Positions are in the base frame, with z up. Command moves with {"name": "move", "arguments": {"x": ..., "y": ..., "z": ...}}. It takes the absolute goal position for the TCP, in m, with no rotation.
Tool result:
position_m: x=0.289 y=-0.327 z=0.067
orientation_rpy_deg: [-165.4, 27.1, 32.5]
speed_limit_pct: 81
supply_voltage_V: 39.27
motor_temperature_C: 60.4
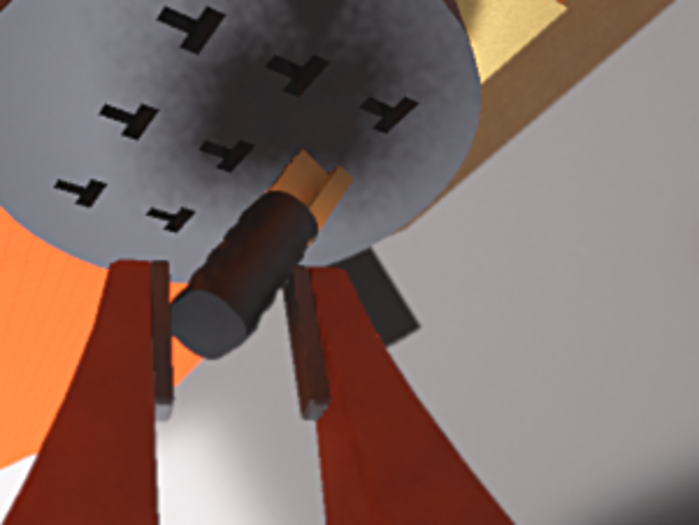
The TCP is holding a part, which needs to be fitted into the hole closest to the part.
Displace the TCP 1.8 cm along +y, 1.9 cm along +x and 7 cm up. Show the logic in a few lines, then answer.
Now at x=0.289 y=-0.327 z=0.067
Move by x=0.019 y=0.018 z=0.070
x: 0.289 + 0.019 = 0.308
y: -0.327 + 0.018 = -0.309
z: 0.067 + 0.070 = 0.137
Answer: {"name": "move", "arguments": {"x": 0.308, "y": -0.309, "z": 0.137}}
